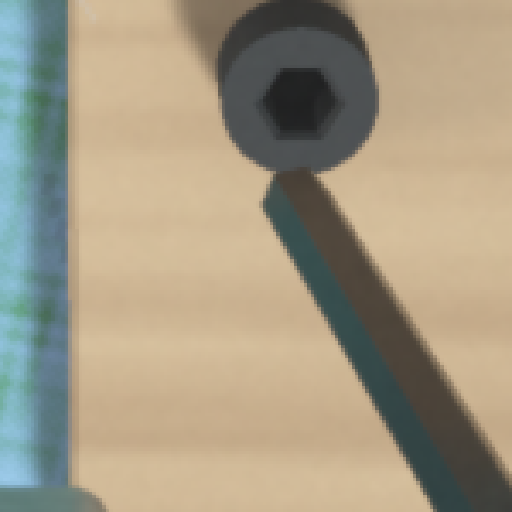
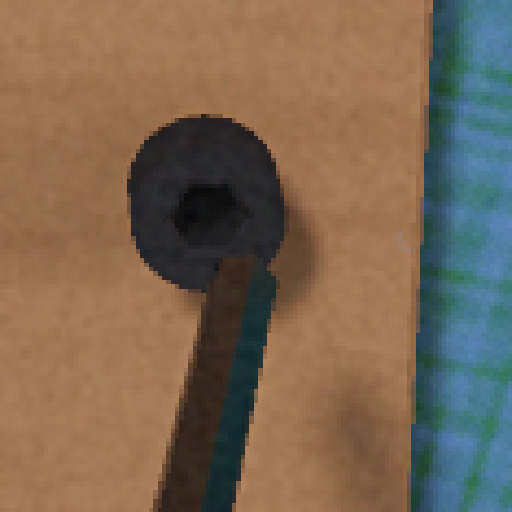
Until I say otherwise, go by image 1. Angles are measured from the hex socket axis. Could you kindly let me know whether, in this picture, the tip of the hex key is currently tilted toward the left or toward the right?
The tip is tilted toward the left.
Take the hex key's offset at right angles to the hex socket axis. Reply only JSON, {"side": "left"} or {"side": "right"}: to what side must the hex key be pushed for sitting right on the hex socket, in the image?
{"side": "right"}
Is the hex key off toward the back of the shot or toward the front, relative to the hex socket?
Toward the back
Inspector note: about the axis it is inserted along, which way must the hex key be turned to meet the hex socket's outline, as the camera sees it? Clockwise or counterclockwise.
clockwise
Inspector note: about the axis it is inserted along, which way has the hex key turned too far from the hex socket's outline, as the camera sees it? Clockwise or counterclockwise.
counterclockwise
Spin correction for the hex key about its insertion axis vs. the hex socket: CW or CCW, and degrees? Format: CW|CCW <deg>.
CW 9.7
